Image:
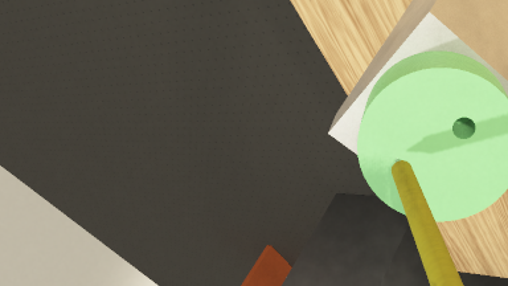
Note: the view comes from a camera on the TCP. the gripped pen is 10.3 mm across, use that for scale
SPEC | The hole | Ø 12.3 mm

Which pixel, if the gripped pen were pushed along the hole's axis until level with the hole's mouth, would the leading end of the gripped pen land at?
(397, 153)
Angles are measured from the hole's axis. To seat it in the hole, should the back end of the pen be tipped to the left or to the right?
left
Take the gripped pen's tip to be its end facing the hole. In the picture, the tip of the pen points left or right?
left
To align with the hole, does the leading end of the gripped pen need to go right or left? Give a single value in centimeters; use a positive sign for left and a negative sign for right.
-3.56
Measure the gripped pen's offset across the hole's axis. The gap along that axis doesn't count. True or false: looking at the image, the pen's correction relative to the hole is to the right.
True
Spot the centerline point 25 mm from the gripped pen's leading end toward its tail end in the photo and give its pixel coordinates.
(405, 179)
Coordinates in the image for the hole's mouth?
(463, 128)
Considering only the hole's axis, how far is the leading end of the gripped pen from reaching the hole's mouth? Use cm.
0.72 cm
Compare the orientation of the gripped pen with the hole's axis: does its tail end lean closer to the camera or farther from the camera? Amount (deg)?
0°
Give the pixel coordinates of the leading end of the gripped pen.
(397, 159)
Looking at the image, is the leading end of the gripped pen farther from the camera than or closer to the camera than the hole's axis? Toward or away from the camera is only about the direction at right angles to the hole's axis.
farther
